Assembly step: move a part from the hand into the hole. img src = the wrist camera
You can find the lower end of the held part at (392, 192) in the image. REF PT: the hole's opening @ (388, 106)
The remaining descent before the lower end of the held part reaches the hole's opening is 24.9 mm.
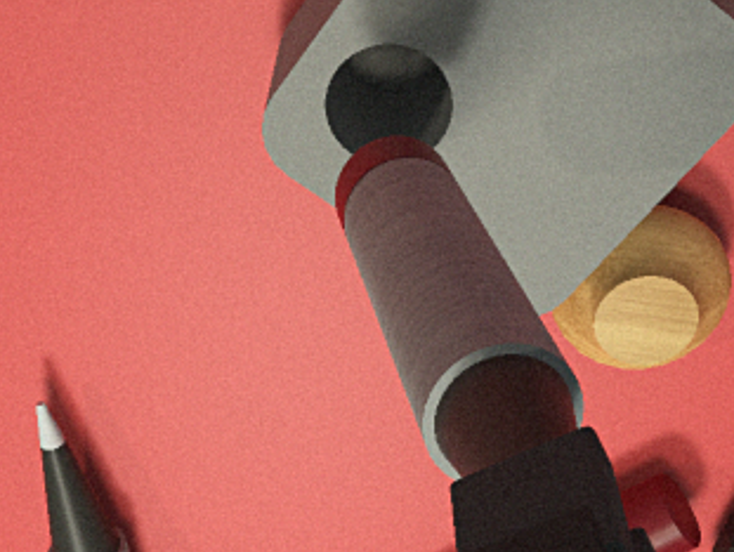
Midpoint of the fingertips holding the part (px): (557, 524)
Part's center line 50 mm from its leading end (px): (456, 322)
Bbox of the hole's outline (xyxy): [325, 43, 452, 165]
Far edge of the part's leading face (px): (390, 243)
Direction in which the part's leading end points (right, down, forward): [-0.13, -0.53, 0.84]
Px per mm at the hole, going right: 6.0
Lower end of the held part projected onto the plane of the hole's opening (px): (396, 125)
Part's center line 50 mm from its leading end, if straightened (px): (382, 368)
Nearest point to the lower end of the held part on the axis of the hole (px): (384, 173)
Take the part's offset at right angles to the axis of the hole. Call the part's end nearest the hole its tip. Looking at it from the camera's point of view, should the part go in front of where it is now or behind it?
front
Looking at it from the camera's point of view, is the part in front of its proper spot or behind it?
behind
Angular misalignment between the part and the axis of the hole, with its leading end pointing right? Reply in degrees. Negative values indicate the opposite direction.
-10
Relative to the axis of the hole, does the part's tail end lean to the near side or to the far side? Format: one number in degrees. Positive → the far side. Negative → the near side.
-8
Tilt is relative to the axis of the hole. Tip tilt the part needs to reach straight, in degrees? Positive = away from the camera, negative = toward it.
-8°
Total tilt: 13 degrees
